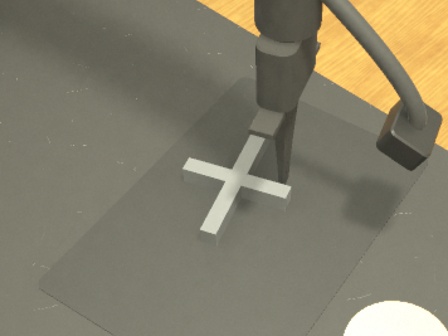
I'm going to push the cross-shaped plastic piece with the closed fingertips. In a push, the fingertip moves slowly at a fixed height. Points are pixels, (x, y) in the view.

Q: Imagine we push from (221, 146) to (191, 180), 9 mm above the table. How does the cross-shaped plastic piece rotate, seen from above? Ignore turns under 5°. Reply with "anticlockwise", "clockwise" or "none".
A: anticlockwise
